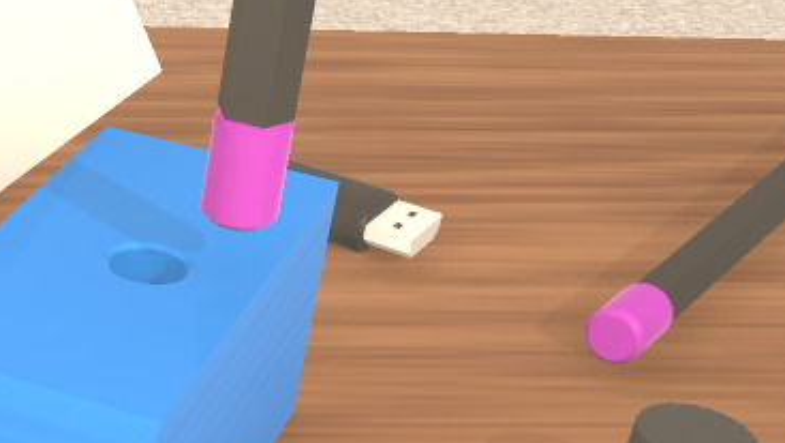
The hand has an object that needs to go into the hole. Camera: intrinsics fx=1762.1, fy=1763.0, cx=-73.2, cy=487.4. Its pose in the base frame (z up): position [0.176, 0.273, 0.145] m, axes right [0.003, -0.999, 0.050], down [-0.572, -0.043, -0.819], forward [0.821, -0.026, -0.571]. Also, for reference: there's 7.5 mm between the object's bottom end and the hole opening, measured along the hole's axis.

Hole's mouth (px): [148, 262]
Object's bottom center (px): [237, 217]
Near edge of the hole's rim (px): [144, 281]
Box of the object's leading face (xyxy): [207, 204, 268, 231]
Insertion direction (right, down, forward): [-0.05, 0.82, 0.57]
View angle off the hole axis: 63°
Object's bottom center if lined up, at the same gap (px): [155, 210]
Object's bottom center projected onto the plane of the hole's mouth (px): [229, 269]
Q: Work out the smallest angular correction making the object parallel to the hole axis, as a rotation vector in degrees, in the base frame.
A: [0, 0, 0]
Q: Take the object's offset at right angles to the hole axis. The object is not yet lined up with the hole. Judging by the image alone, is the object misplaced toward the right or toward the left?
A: Toward the right
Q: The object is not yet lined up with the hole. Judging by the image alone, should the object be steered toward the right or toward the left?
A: Toward the left
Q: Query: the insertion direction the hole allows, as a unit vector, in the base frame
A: [0.00, 0.00, -1.00]
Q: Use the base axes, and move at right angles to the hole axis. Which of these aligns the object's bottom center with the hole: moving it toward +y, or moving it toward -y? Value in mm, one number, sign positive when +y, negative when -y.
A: 11
